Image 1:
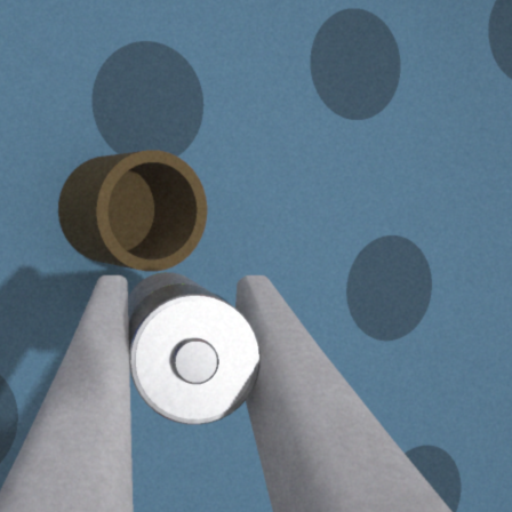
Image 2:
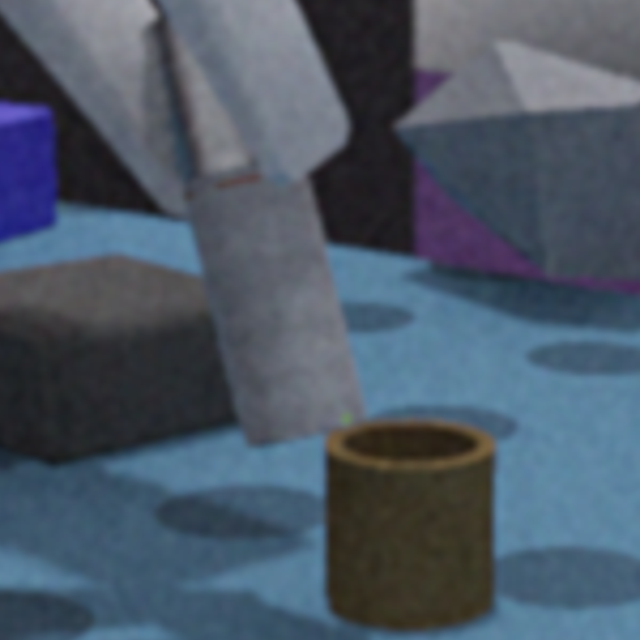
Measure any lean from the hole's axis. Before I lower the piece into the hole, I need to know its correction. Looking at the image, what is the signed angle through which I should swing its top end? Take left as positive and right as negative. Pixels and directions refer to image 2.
-13°
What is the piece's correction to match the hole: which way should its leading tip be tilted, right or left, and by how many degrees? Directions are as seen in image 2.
Left, 13 degrees
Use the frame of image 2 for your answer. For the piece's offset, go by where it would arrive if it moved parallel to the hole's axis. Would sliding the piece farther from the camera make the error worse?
No
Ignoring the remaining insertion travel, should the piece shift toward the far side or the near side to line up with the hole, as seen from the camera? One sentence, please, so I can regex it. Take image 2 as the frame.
It should shift toward the far side.
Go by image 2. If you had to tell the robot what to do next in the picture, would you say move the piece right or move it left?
I'd say move it right.
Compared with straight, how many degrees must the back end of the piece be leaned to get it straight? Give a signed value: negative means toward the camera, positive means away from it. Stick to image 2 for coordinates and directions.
-18°
